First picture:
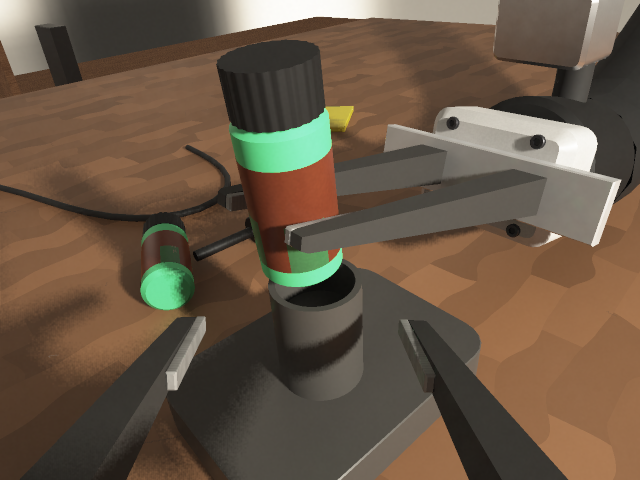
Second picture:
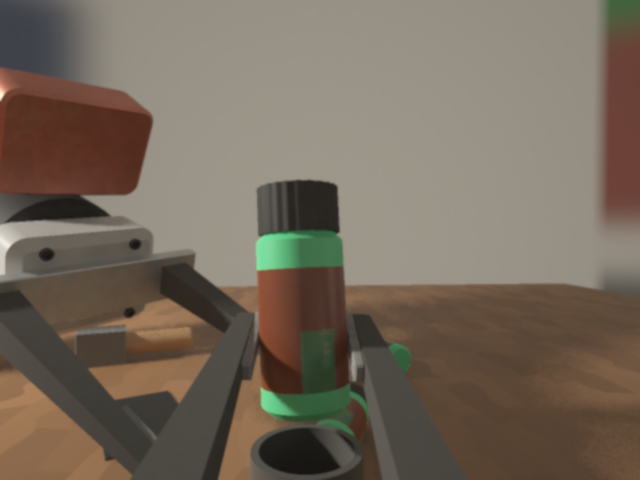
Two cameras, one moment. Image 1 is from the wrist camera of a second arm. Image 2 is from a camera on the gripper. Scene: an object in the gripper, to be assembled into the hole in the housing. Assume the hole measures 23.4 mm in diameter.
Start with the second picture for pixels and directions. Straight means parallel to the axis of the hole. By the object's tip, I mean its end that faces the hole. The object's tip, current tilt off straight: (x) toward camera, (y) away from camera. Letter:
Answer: x
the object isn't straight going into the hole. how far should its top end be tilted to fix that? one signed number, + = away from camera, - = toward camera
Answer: -5.8°
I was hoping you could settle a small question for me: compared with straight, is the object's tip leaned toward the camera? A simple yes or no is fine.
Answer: Yes
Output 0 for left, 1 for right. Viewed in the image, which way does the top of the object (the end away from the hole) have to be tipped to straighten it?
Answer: 1
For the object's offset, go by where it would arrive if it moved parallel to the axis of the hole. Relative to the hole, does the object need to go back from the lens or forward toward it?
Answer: Forward toward the lens, 3.9 mm.
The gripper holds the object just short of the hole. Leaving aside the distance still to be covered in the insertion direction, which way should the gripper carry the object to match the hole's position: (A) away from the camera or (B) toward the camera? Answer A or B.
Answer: B
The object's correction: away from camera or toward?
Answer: Toward the camera.
